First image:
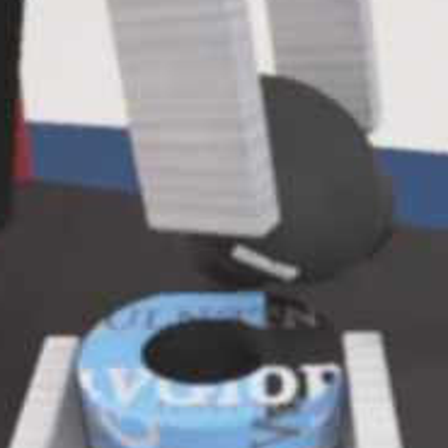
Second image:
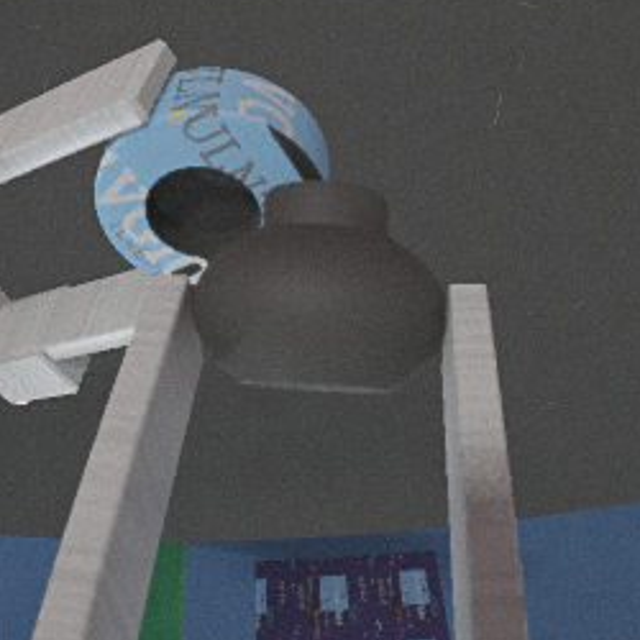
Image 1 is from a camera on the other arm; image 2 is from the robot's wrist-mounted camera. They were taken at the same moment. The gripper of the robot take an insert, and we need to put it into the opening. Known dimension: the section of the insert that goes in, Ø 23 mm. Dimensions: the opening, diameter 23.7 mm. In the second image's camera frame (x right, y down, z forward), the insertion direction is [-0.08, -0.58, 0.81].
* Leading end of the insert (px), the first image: (226, 246)
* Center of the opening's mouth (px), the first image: (207, 349)
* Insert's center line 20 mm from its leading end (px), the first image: (272, 179)
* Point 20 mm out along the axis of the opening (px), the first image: (200, 244)
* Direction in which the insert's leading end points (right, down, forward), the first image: [-0.47, 0.66, 0.59]
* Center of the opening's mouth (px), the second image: (202, 214)
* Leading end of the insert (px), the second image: (327, 198)
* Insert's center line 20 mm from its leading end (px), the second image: (320, 307)
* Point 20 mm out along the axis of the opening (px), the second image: (190, 284)
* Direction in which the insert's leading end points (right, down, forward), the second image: [0.04, -0.95, 0.32]
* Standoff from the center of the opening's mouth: 8 mm
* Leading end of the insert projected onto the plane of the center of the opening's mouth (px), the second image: (327, 172)
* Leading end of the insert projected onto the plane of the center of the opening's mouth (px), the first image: (228, 282)
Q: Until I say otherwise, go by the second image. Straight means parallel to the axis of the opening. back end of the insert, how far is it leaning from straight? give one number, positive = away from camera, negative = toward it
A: +36.1°
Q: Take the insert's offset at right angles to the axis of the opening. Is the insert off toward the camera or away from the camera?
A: toward the camera
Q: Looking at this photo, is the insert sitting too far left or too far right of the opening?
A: It's sitting too far right.
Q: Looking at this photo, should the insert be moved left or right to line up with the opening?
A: It should be moved left.
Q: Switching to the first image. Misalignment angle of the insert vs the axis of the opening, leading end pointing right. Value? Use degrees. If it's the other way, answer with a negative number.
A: -26.9
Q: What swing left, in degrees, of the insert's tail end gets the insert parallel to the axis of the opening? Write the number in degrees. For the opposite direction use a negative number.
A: 26.9
